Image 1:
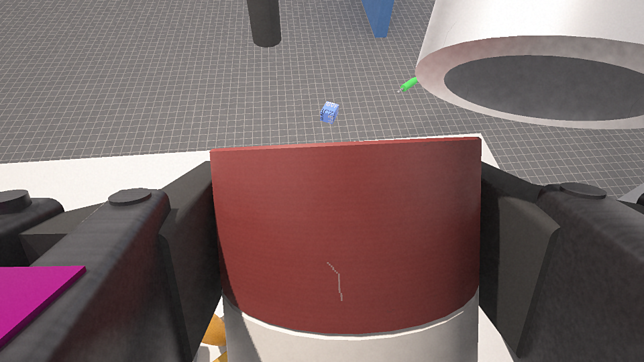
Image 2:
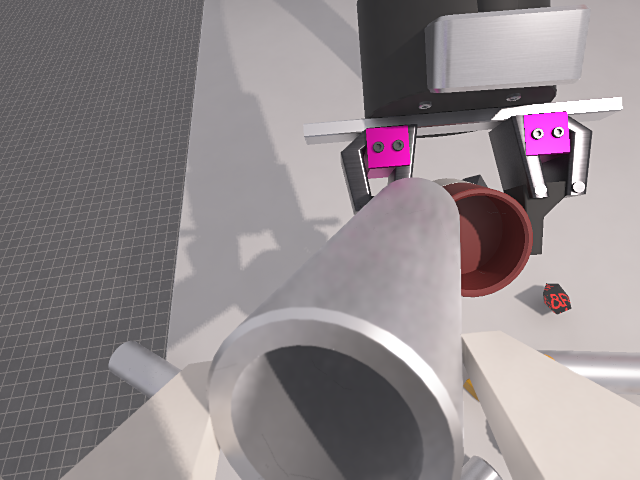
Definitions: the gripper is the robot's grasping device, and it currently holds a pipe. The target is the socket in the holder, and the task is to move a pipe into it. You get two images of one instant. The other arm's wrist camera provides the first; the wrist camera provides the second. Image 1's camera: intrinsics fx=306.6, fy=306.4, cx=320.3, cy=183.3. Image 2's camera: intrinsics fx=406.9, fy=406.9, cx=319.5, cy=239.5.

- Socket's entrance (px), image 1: (341, 143)
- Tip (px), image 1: (537, 94)
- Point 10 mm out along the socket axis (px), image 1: (339, 86)
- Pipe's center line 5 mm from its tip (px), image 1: (549, 58)
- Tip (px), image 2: (412, 222)
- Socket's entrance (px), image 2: (476, 244)
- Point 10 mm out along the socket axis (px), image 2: (486, 251)
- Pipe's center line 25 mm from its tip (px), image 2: (404, 240)
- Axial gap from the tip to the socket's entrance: 6 mm
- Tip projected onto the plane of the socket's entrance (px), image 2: (409, 219)
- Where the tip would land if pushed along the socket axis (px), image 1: (535, 134)
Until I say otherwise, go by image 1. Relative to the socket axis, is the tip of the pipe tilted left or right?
Left
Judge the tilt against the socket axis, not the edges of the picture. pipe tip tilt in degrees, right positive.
-17
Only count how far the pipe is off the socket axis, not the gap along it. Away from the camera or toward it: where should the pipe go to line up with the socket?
Away from it
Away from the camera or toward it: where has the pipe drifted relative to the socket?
Toward it
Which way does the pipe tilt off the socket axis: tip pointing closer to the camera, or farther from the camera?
Closer
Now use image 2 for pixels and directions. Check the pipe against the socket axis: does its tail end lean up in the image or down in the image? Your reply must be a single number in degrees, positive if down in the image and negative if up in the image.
+3
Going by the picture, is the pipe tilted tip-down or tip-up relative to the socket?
tip-up
